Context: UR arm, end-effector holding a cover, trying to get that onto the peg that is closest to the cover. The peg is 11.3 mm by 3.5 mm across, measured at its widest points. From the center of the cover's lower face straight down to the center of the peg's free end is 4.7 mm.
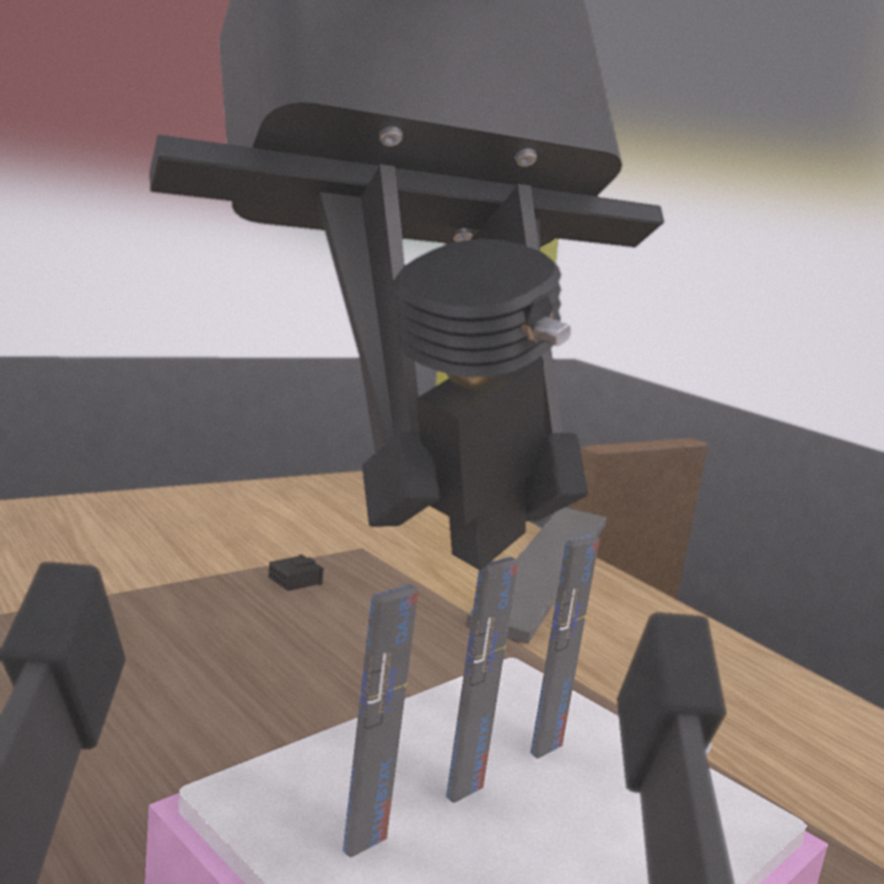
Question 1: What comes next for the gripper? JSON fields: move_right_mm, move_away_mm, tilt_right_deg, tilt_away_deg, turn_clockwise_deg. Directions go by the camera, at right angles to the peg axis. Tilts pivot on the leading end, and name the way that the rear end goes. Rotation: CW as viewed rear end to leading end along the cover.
{"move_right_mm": 2.9, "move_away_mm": 2.2, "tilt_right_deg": 8, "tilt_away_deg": 22, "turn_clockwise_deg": 4}

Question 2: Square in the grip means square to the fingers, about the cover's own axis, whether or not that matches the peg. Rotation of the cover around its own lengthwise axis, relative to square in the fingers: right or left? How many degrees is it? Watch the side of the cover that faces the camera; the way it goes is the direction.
26.3 degrees right
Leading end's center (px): (489, 543)
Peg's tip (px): (499, 561)
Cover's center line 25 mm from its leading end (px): (485, 455)
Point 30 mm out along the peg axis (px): (518, 436)
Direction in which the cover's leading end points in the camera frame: [0.06, 0.82, 0.58]
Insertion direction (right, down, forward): [-0.12, 0.96, 0.25]
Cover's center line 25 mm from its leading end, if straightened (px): (504, 438)
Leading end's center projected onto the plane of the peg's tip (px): (486, 562)
